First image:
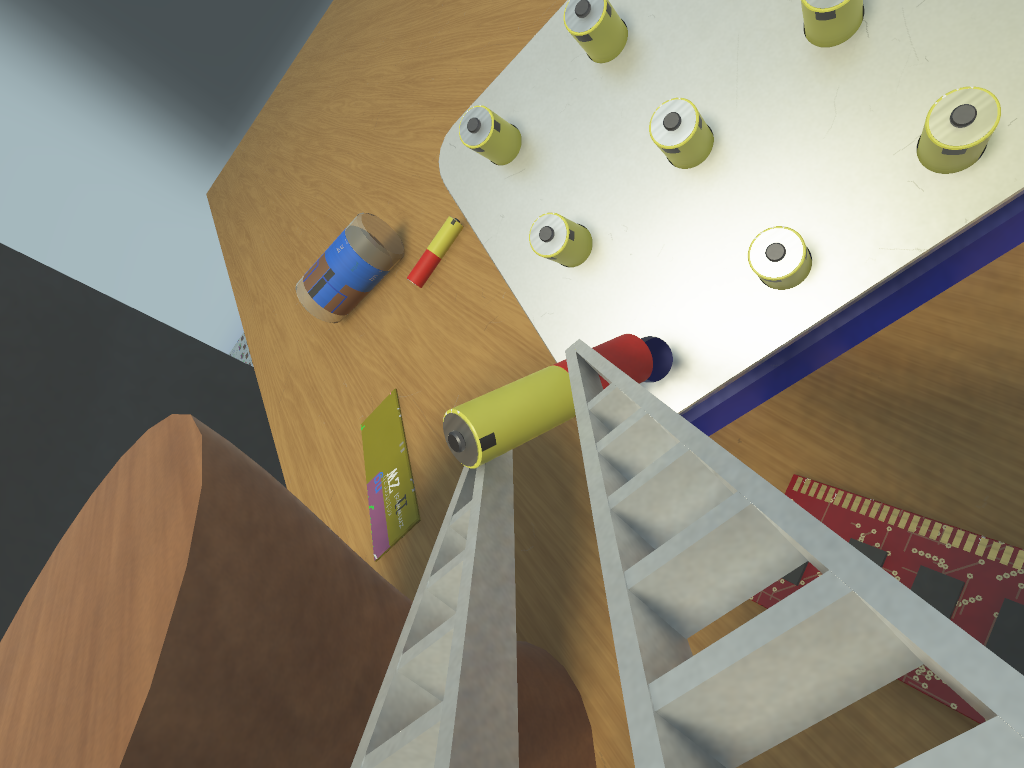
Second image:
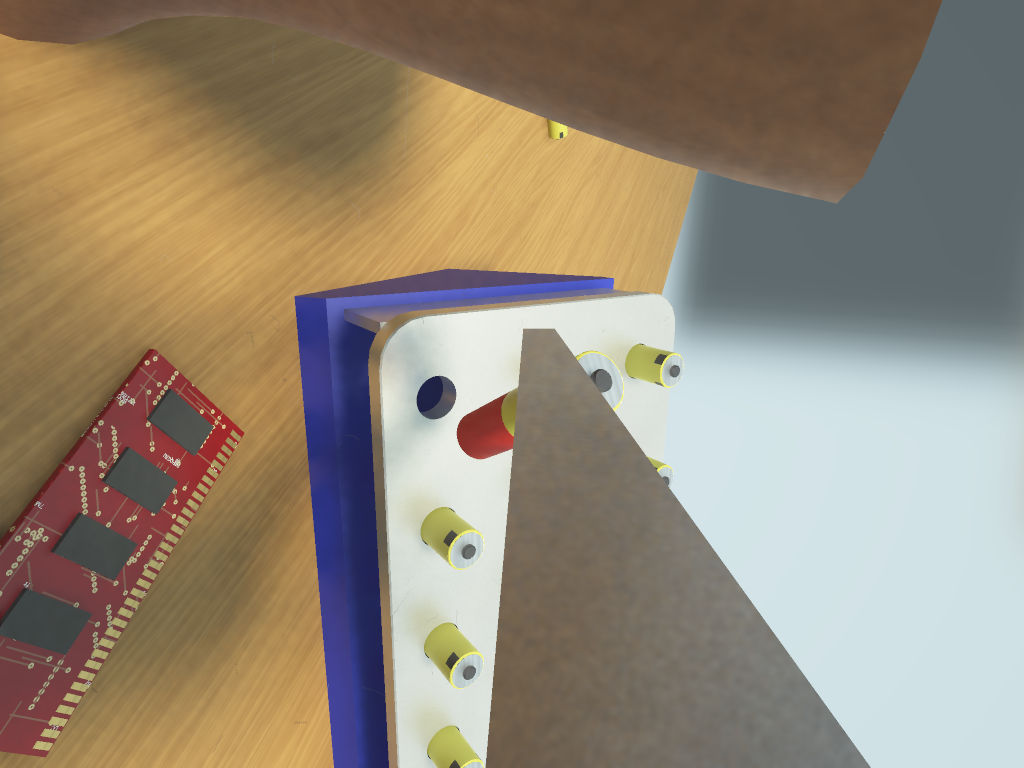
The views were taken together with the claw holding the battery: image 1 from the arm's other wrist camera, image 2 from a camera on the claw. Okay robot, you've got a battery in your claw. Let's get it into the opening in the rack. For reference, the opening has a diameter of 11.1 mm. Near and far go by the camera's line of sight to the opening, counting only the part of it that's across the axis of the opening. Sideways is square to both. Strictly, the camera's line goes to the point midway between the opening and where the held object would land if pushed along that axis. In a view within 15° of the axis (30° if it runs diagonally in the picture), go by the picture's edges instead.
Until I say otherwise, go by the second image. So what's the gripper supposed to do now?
Tilt the battery's back end 22° toward the bottom of the picture and 20° to the far side, pivoting on its tip. Shift the battery 0.3 cm toward the top of the picture. Then push it straight in.
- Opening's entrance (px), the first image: (649, 359)
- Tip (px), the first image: (633, 357)
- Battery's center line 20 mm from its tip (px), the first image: (564, 390)
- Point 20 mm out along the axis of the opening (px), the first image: (621, 357)
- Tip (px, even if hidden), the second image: (478, 435)
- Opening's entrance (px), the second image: (436, 397)
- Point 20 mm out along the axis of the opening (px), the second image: (480, 420)
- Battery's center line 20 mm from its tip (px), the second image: (523, 415)
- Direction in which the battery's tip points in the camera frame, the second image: [-0.47, 0.26, 0.84]
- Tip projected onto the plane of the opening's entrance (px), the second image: (430, 409)
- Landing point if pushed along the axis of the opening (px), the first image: (662, 359)

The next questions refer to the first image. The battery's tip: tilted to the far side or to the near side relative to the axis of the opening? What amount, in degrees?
22° to the near side

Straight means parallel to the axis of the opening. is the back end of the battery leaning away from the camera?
yes
